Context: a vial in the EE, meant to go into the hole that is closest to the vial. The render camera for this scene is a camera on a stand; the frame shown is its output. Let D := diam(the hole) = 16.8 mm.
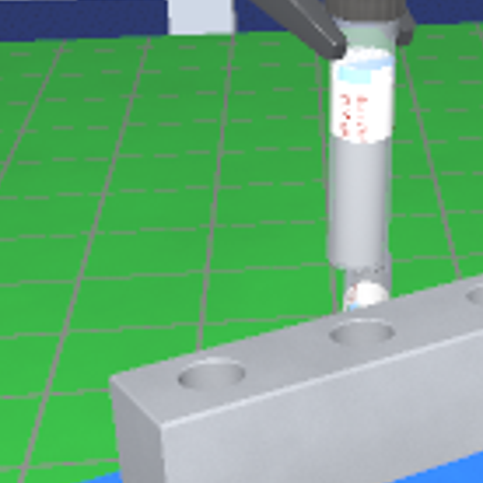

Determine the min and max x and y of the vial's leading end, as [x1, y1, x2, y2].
[330, 248, 384, 274]

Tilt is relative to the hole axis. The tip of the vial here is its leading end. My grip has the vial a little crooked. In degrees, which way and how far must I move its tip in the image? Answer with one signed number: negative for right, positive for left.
-4°

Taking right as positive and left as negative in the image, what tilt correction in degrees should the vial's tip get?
4°

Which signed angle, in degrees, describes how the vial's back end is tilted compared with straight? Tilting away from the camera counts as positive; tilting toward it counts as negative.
-6°

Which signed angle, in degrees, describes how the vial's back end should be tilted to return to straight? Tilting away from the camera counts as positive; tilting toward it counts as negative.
+6°

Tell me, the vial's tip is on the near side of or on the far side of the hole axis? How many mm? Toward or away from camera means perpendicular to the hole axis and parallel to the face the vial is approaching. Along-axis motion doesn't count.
Can't tell exactly from this view: somewhere between 5.0 mm to the near side and 5.0 mm to the far side. A closer look or another angle would help.

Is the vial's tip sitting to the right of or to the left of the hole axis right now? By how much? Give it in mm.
0.1 mm left

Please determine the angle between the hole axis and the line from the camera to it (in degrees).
65

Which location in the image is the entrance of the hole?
(362, 332)

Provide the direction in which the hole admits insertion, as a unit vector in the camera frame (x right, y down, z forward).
[0.00, 0.92, 0.40]

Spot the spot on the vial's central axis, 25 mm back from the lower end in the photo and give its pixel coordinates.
(360, 175)

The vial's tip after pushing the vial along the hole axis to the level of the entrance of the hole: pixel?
(361, 331)

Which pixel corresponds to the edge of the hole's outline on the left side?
(330, 333)

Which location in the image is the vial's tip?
(357, 261)

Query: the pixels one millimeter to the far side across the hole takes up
1.6

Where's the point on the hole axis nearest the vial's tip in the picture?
(358, 261)
